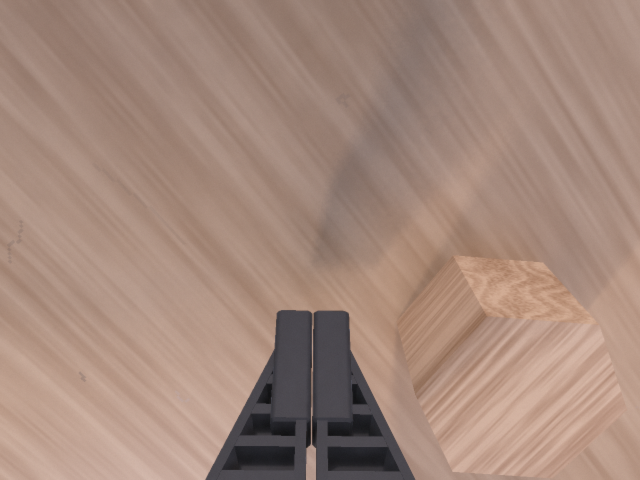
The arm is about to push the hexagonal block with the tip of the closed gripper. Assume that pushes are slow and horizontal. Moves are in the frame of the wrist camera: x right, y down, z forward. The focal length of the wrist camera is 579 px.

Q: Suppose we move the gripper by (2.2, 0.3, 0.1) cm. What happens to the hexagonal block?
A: It slides along with almost no turn.
